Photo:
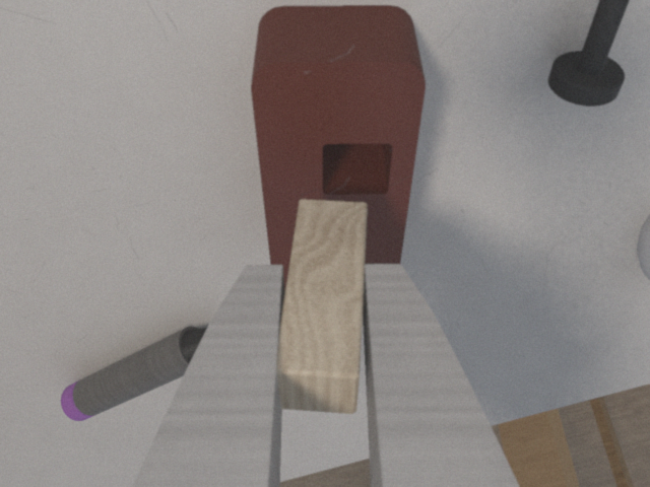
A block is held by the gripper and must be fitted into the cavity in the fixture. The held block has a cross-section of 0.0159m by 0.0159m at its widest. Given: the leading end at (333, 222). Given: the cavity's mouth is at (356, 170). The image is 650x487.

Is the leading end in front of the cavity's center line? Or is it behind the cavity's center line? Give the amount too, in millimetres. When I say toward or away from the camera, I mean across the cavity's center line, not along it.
4.8 mm behind

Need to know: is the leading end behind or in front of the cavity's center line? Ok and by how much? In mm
4.8 mm behind

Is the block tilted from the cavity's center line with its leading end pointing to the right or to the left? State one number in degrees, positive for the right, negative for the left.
4.9

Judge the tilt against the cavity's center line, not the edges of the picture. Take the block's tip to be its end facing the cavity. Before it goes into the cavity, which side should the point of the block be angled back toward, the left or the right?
It should be angled back toward the left.

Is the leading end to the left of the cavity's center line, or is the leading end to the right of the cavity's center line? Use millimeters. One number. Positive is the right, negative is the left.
-6.3
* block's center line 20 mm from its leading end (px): (326, 288)
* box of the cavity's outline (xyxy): [322, 143, 393, 194]
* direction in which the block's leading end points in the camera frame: [0.08, -0.75, 0.65]
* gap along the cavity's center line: 12.9 mm
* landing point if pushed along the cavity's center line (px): (332, 185)
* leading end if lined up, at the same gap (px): (358, 207)
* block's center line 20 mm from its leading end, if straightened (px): (334, 288)
